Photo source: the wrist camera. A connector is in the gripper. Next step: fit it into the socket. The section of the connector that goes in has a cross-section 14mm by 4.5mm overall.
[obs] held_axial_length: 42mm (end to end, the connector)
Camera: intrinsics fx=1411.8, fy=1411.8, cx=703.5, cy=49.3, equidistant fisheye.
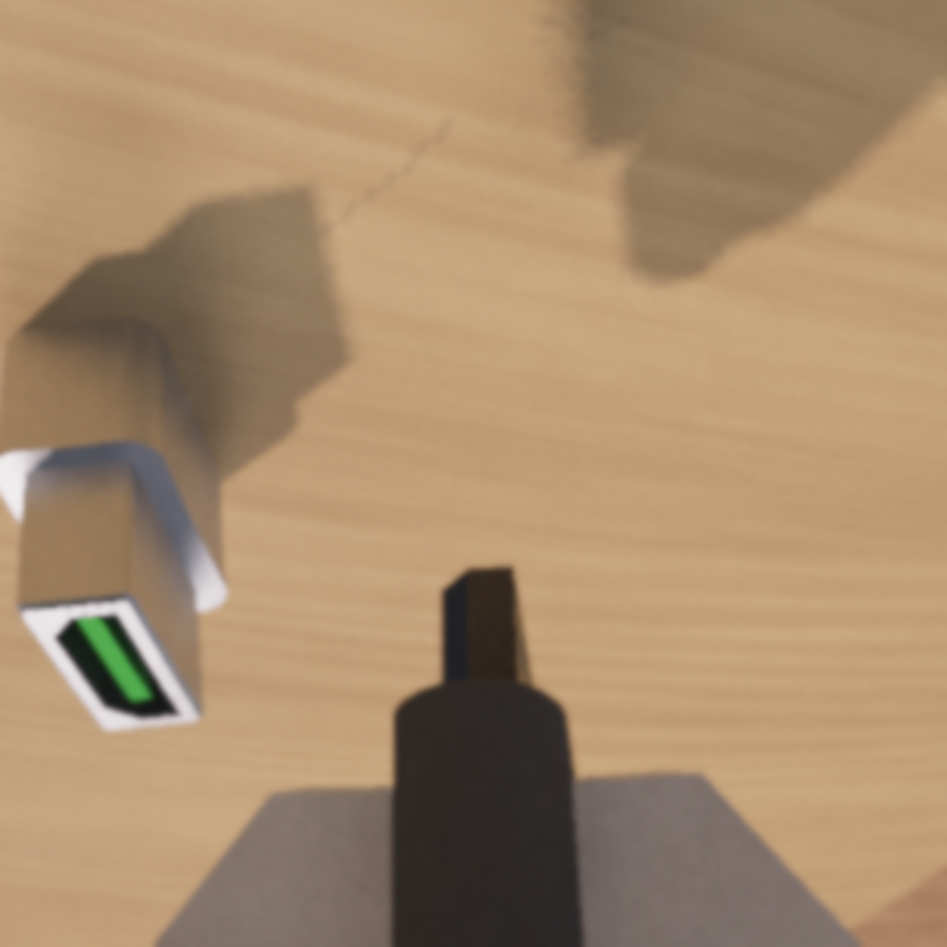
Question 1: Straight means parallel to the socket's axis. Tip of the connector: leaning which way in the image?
Right
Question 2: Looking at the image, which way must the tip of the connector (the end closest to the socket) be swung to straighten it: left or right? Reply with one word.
left
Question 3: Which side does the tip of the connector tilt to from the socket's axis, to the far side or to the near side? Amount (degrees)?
Far side, 3°
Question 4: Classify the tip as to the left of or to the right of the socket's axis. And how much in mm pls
Right, 23.3 mm
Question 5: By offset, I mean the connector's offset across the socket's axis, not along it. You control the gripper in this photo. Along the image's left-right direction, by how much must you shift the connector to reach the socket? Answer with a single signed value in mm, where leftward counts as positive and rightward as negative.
+23.3 mm
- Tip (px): [487, 629]
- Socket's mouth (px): [115, 671]
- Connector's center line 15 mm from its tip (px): [494, 850]
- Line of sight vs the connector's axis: 57°
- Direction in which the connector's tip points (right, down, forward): [-0.11, -0.56, 0.82]
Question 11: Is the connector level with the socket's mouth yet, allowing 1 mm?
Yes
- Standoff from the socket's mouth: 0.8 mm
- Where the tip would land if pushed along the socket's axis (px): [485, 618]
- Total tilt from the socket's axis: 9°
